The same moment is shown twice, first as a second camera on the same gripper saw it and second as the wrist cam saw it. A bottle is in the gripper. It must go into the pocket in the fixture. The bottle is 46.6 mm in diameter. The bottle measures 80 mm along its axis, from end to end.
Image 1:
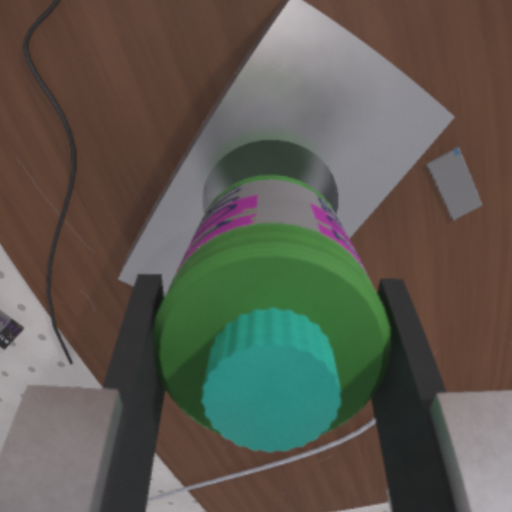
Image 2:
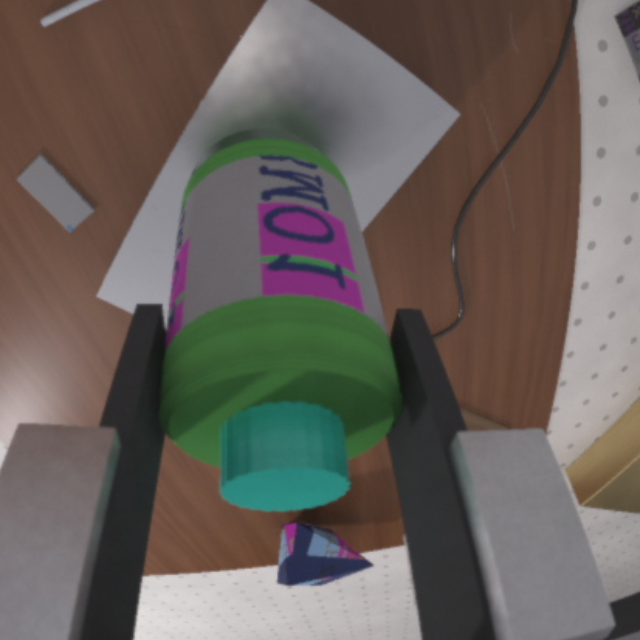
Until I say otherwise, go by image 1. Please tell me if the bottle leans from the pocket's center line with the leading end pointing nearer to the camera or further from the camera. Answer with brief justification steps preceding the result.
Leading end at [270, 244]
50 mm back along its center line: [271, 318]
If it were straight, that would be at [276, 357]
The difference has a component of 35.5 px nearer to the camera
At about 3.14 px/mm, that's 35.5 / 3.14 = 11.3 mm
Its tail end leans asin(11.3 / 50) = 13° that way, so its leading end points further from the camera
Answer: Further
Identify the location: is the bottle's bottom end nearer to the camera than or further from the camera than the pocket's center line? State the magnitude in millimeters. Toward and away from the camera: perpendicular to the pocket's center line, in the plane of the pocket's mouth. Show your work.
Image 1: leading end at [270, 244], pocket at [270, 203]
Image 2: leading end at [266, 207], pocket at [262, 200]
Let g be the gap along the axis, d the offset away from image 1's camera, and s the offset to the right in image 1
s ≈ -1.2 mm
In image 1 it looks 13.1 mm out along the axis: 0.45 g + 0.89 d + 0.01 s = 13.1
In image 2 it looks 2.0 mm out along the axis: 0.4 g - 0.91 d + 0.06 s = 2.0
Solving: g = 18.0 mm, d = 5.6 mm
Answer: 5.6 mm further
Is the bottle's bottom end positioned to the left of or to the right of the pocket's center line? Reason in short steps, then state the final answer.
Leading end at [270, 244], pocket at [270, 203]
Gap along the axis ≈ 18.0 mm
Pushed straight in, it lands at [268, 218]
Its miss has a component of 3.5 px to the left
Scale that way ≈ 2.85 px/mm
Offset = 3.5 / 2.85 = 1.2 mm
Answer: Left
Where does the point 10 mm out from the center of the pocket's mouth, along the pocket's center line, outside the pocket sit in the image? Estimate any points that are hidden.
[271, 217]
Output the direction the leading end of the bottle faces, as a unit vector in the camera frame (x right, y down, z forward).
[0.07, -0.48, 0.88]
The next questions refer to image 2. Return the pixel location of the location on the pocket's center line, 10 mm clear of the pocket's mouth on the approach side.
[263, 214]
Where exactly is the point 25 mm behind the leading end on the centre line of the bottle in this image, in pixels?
[271, 270]
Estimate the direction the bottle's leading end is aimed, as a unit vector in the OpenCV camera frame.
[-0.01, -0.81, 0.58]
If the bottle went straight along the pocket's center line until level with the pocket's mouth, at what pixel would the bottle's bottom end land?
[265, 184]
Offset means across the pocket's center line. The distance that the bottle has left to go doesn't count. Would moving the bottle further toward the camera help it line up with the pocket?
No
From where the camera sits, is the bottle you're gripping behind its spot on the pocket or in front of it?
In front
